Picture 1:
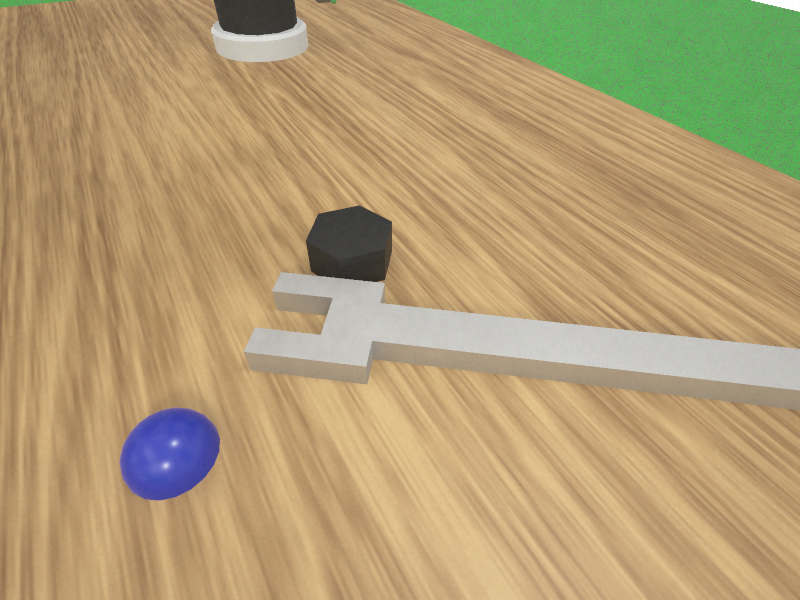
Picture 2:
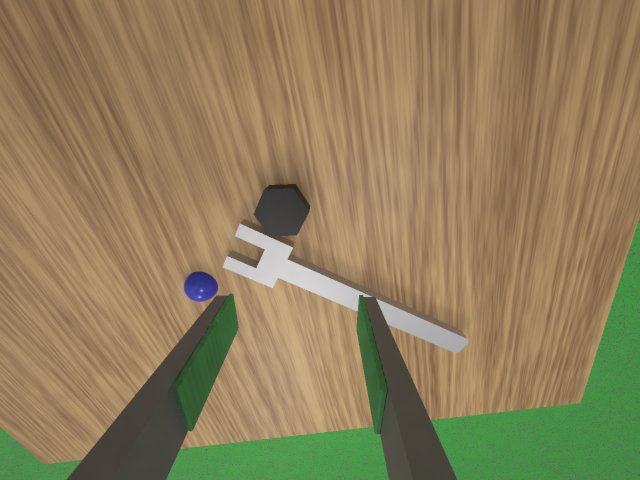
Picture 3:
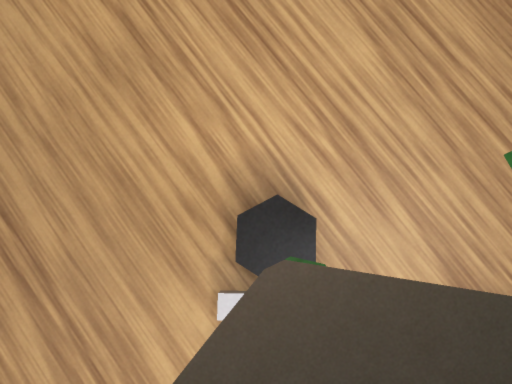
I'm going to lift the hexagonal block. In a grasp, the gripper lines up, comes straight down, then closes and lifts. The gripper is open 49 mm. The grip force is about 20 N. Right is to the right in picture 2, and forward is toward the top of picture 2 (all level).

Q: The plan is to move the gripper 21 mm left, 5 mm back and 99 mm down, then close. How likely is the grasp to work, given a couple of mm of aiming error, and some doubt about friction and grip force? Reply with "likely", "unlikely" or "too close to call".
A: too close to call

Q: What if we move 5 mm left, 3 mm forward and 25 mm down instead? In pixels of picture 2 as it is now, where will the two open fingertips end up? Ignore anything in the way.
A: [242, 272] and [341, 273]

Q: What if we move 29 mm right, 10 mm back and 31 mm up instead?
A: [301, 407] and [465, 410]
